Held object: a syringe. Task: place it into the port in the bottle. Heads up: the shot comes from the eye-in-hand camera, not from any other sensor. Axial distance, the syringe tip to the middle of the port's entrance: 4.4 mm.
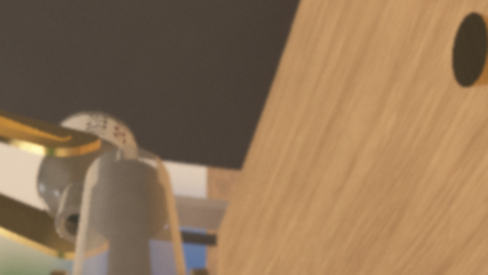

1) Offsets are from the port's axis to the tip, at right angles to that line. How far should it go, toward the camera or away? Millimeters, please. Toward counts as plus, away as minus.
-21.3 mm
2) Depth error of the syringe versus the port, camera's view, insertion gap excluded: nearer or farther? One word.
nearer
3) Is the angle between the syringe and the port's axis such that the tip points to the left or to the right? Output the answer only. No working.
Left
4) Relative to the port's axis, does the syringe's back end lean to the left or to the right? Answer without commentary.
Right
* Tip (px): (127, 153)
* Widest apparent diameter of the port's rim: 26 px
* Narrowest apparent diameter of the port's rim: 22 px
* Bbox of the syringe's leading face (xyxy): [117, 144, 137, 163]
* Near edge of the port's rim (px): (78, 214)
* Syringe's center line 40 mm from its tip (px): (128, 239)
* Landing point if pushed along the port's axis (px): (128, 147)
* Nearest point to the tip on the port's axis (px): (75, 233)
